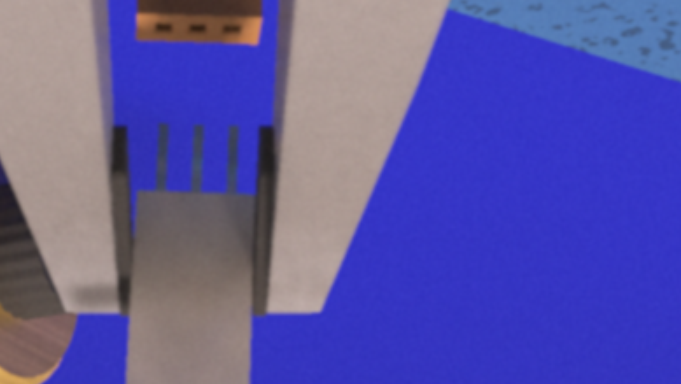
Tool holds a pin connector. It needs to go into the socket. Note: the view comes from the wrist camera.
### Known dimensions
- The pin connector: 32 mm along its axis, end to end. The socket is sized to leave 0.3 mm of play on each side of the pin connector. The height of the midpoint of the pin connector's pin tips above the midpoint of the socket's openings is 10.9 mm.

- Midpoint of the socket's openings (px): (198, 29)
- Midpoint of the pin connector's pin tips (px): (198, 126)
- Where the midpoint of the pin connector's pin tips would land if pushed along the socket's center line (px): (200, 29)

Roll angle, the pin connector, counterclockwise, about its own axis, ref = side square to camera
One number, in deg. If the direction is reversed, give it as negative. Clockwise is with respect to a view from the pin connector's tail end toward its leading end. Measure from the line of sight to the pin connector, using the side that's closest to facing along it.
1.0

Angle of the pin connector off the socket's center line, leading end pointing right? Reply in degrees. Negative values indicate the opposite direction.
1.5

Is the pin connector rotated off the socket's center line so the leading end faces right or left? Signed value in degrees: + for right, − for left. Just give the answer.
1.5

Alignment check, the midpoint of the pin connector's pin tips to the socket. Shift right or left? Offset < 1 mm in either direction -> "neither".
neither

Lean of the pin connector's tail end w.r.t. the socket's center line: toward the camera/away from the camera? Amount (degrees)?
Toward, 2.9 degrees

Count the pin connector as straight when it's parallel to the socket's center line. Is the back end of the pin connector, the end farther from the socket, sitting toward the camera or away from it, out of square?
Toward the camera

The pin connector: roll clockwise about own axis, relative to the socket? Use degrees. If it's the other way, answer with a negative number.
-2.6
